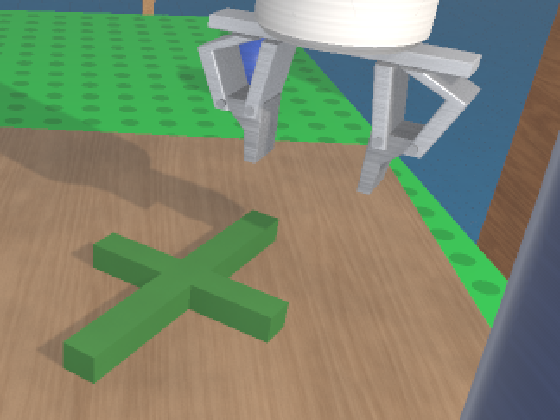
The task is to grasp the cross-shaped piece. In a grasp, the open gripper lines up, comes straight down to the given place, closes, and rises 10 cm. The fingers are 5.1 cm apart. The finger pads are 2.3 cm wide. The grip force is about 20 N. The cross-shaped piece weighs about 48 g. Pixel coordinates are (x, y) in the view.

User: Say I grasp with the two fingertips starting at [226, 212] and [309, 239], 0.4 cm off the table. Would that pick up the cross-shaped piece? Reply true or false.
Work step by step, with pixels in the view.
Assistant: Way in: clear.
The fingers overlap it by 0.9 cm from their tips.
Width at the pads: 1.6 cm
Once gripped, the pads press on it head-on.
Weight: about 48 g
Center of mass: [184, 283], 7.7 cm horizontally from the middle of where it's gripped
The pads can hold that.
Answer: true
